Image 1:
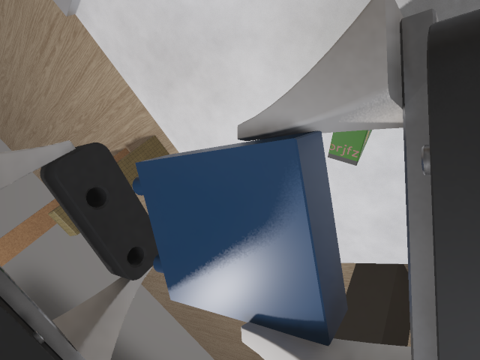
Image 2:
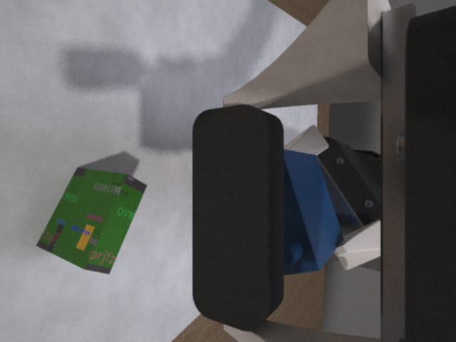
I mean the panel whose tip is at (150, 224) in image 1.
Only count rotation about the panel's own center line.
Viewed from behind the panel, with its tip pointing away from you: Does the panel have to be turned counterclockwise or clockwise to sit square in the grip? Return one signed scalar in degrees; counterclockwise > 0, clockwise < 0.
-15
